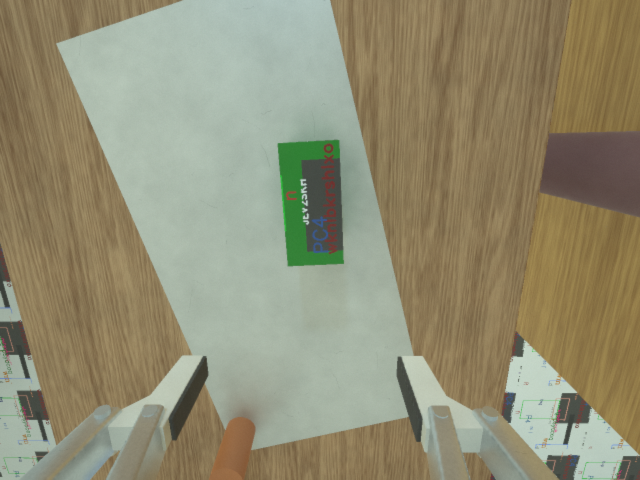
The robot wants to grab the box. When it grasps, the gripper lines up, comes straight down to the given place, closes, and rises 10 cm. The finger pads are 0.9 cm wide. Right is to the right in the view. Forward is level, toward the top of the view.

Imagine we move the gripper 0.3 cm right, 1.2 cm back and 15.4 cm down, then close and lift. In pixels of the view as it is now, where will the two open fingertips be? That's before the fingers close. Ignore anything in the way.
[272, 262] and [363, 262]

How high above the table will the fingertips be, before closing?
4.7 cm

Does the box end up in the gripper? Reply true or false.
false
